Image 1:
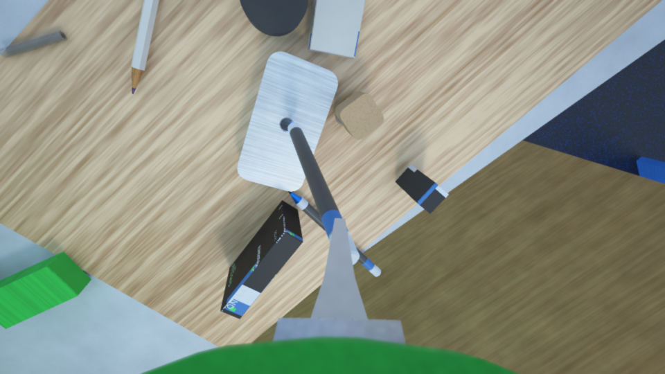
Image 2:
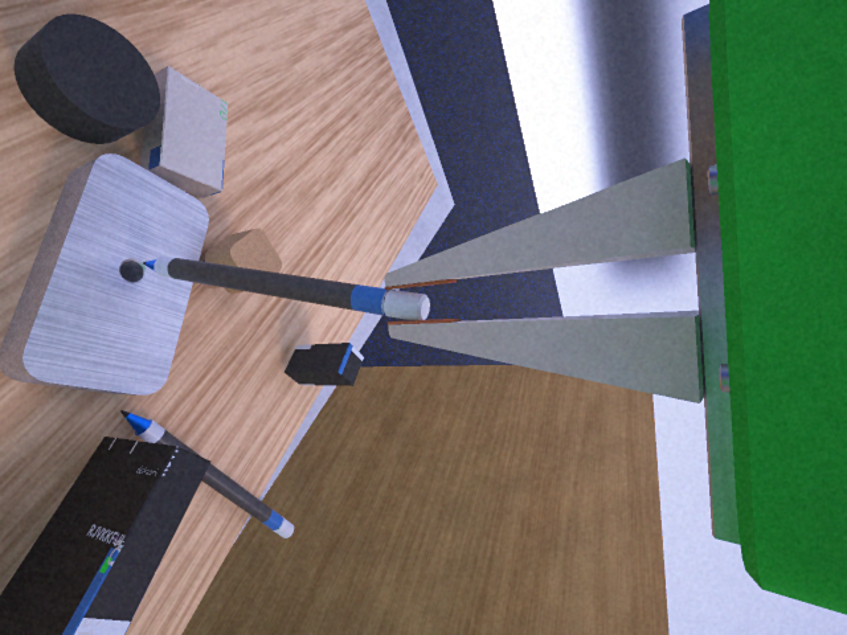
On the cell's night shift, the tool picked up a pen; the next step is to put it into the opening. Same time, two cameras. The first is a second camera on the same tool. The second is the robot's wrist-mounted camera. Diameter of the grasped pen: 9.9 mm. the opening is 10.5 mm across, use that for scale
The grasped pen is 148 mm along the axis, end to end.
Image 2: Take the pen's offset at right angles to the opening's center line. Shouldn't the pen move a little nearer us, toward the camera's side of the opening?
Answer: Yes
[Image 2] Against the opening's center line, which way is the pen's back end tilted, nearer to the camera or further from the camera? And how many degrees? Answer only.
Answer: Further, 2°
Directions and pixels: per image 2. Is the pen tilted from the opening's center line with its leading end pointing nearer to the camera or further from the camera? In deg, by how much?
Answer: Nearer, 2°
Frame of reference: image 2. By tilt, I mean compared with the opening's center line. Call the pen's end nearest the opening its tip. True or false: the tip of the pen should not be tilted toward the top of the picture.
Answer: True
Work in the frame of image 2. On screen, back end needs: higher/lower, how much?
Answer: Higher, 14°
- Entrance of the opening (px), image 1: (286, 124)
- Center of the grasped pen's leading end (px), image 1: (291, 120)
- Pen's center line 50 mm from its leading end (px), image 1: (303, 149)
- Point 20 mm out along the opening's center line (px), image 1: (287, 129)
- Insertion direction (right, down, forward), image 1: [-0.18, -0.36, 0.92]
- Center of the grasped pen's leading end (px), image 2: (143, 263)
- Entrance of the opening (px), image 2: (133, 271)
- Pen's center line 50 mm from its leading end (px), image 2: (219, 275)
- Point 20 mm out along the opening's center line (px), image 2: (156, 265)
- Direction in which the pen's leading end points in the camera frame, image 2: [-0.91, -0.15, 0.38]
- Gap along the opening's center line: 3.0 mm
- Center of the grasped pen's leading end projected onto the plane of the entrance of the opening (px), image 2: (140, 264)
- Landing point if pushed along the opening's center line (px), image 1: (290, 120)
